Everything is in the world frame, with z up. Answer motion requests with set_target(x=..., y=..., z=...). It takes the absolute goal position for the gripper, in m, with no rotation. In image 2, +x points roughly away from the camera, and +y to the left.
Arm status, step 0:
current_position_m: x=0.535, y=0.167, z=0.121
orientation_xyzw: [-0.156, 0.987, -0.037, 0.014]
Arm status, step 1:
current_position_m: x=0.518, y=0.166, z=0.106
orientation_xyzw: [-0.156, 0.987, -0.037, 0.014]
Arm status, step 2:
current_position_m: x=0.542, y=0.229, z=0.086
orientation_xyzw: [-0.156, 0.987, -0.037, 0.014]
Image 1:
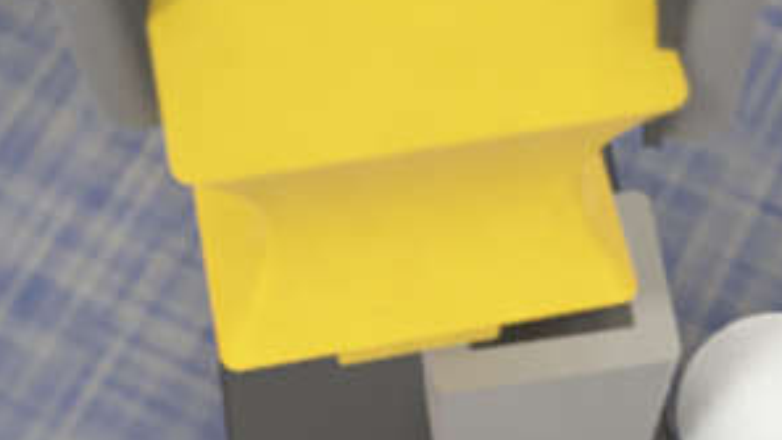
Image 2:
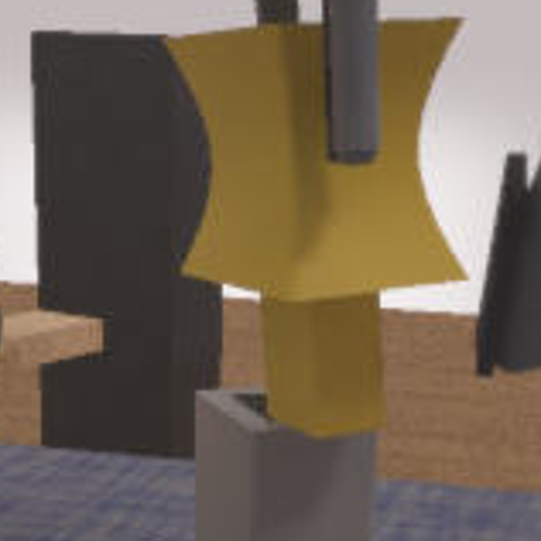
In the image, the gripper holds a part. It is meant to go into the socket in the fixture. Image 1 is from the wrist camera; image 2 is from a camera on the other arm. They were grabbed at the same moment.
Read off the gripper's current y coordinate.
0.229 m
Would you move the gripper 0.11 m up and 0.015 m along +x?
set_target(x=0.557, y=0.229, z=0.196)
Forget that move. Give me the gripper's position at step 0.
x=0.535, y=0.167, z=0.121
